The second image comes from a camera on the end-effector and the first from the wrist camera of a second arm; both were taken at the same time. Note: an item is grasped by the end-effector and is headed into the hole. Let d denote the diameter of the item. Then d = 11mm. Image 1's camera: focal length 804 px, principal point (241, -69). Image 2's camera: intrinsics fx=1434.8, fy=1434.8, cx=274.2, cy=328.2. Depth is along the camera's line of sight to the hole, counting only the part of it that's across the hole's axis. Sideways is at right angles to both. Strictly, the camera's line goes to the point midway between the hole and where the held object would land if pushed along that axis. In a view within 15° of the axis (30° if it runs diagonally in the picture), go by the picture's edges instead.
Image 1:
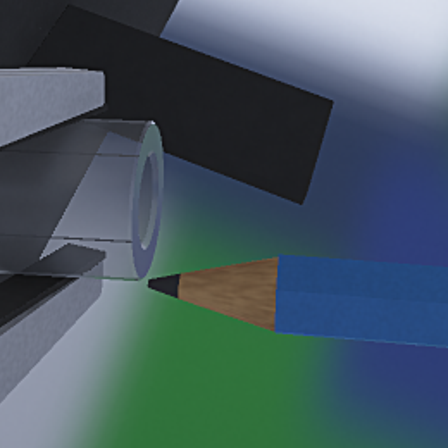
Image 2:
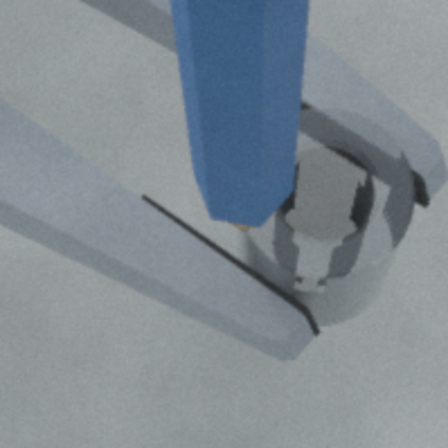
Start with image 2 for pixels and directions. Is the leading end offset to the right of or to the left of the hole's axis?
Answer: Left

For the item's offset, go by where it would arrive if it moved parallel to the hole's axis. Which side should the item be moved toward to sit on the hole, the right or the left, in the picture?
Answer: right

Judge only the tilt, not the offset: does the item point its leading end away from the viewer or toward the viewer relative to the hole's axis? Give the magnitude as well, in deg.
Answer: 1° away

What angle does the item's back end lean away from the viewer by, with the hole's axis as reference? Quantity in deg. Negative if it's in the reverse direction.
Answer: -1

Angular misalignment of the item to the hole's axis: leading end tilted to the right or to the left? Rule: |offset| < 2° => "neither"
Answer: neither

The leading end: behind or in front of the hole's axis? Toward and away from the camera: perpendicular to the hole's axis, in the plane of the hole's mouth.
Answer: In front

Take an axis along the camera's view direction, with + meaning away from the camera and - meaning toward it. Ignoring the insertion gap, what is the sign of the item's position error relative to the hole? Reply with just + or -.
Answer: -

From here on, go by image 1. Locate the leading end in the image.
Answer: (148, 283)

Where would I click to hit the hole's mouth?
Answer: (149, 199)

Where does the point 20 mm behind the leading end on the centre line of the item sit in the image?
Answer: (292, 294)

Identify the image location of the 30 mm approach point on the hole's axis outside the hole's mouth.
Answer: (358, 209)

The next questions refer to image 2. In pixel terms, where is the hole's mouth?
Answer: (326, 190)

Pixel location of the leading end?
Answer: (244, 226)

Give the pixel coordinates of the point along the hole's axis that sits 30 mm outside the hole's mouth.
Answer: (343, 97)

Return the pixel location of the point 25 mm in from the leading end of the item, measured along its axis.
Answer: (242, 161)

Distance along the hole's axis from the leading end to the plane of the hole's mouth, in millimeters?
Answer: 1.0 mm

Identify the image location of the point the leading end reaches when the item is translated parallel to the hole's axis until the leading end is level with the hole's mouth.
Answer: (244, 229)

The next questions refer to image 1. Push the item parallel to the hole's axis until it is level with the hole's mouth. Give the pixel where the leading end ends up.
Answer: (141, 283)
